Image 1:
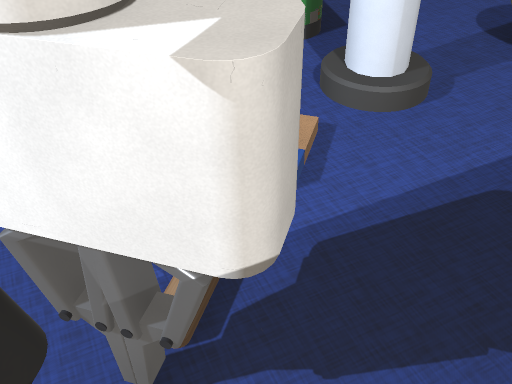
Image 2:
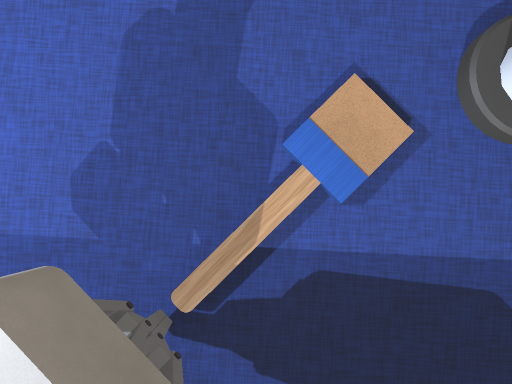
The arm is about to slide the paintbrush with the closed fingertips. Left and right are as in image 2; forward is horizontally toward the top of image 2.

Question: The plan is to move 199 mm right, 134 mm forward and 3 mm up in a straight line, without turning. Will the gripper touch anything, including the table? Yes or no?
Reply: Yes
